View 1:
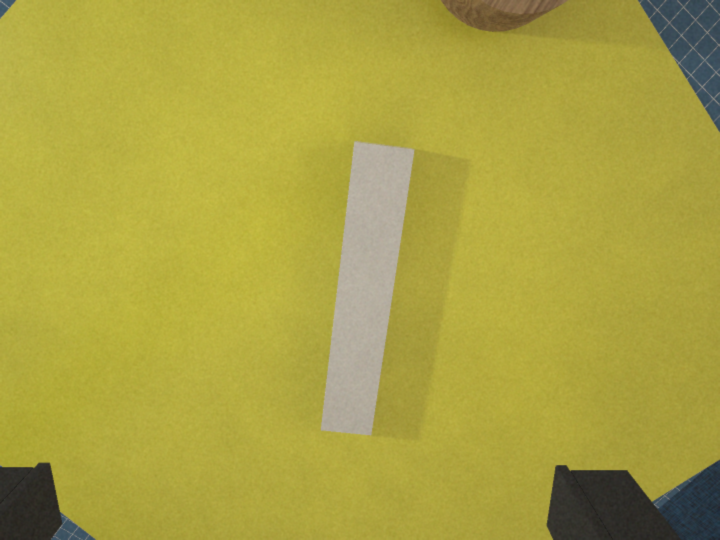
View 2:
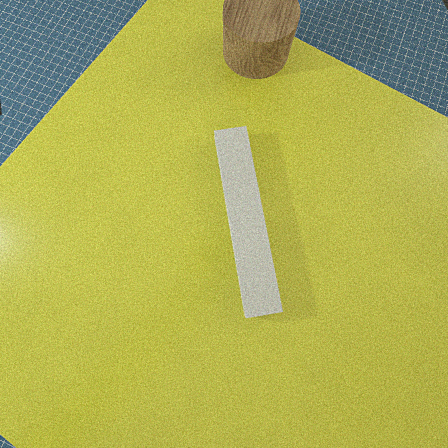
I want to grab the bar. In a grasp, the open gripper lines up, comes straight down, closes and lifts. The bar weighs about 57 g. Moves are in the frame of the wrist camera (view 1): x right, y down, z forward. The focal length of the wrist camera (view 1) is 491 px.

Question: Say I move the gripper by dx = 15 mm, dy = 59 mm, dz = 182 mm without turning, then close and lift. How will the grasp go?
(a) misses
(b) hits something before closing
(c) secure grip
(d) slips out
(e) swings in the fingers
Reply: a

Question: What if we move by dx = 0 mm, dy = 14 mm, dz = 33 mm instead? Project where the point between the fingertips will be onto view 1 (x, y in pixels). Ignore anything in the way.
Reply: (318, 488)

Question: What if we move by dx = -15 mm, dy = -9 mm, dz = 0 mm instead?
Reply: (233, 452)

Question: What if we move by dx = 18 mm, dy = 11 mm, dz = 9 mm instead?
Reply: (389, 523)

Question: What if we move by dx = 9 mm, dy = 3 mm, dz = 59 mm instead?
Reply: (353, 422)
